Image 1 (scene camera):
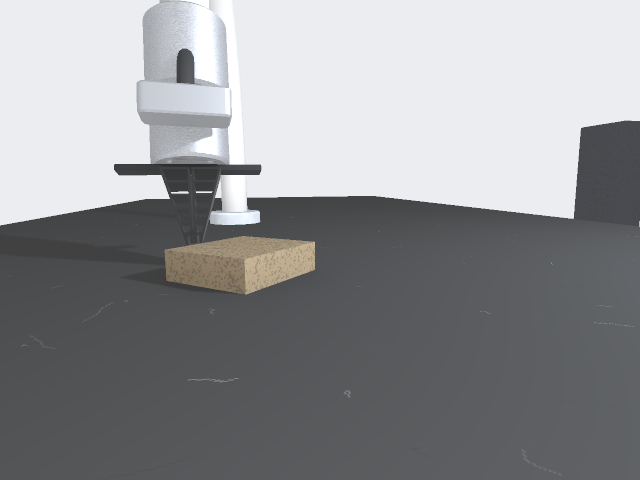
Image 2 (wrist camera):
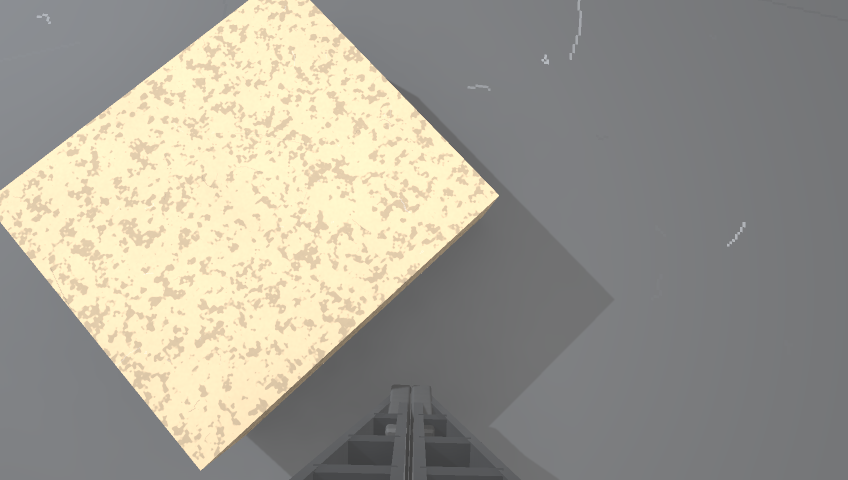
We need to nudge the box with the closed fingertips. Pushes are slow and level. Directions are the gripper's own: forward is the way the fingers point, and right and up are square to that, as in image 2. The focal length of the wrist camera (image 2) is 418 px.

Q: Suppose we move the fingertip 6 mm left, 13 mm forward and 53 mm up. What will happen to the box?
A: It slides, and turns counterclockwise by about 30° (seen from above).
